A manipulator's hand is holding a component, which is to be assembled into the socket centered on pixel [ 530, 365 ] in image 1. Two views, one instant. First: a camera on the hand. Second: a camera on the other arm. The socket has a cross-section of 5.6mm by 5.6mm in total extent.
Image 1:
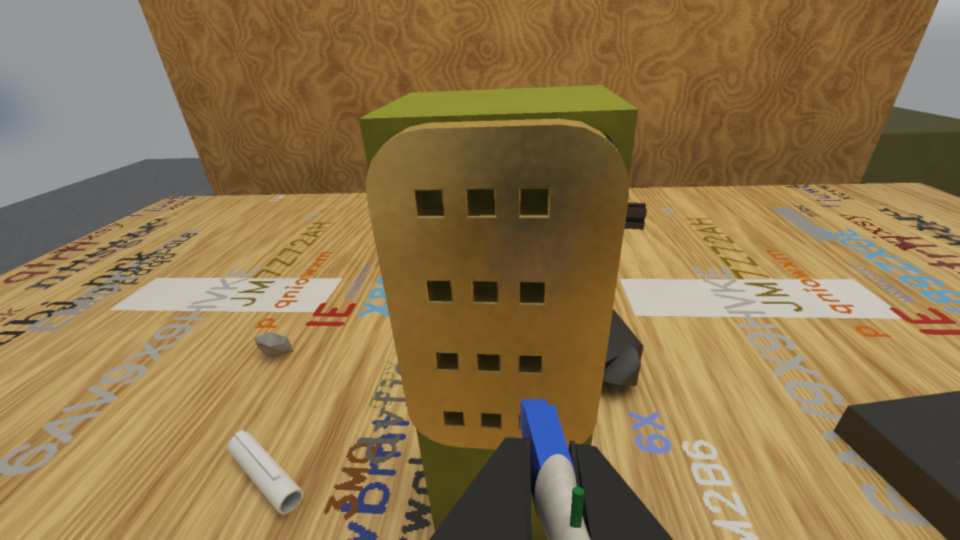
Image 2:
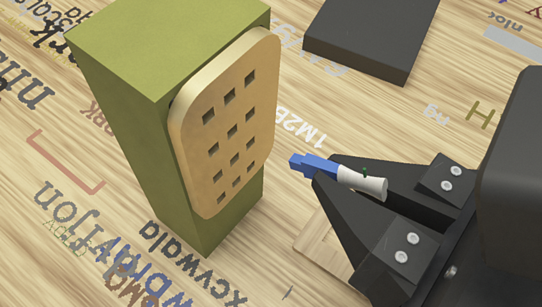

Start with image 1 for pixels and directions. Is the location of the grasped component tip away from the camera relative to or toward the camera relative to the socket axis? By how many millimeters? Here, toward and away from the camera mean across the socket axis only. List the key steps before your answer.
Image 1: tip at (532, 410), socket at (530, 365)
Image 2: tip at (292, 160), socket at (250, 143)
Let g be the gap along the axis, d the offset away from image 1's camera, and s the offset to the right in image 1
s ≈ 0.3 mm
In image 1 it looks 8.7 mm out along the axis: 0.68 g + 0.73 d = 8.7
In image 2 it looks 18.2 mm out along the axis: 0.94 g + 0.32 d + 0.14 s = 18.2
Solving: g = 22.3 mm, d = -8.9 mm
So: Toward, 8.9 mm
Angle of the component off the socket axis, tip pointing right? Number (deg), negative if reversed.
-8
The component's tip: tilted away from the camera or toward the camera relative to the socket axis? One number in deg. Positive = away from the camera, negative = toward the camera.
20
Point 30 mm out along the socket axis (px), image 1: (532, 475)
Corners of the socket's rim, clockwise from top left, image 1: (519, 356), (542, 356), (541, 373), (519, 372)
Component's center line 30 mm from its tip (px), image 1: (567, 537)
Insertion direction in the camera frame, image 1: [0.10, -0.50, 0.86]
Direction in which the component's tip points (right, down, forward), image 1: [-0.01, -0.17, 0.98]
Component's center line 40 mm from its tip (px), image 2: (384, 190)
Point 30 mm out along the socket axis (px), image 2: (304, 181)
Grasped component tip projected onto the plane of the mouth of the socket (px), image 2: (250, 131)
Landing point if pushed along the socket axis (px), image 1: (531, 336)
